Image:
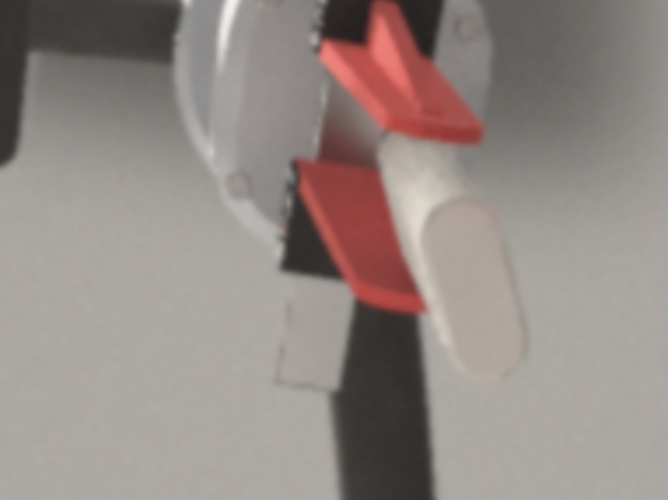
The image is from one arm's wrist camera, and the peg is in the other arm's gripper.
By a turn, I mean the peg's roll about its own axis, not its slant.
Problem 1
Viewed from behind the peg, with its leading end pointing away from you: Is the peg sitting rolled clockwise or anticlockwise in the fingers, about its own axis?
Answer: Clockwise
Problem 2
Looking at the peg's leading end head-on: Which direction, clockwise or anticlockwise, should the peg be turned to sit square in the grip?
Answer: Clockwise
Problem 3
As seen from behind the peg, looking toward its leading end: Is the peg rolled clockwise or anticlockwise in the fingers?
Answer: Clockwise
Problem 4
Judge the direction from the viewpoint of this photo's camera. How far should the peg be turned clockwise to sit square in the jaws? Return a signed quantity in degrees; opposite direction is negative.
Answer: 25.7
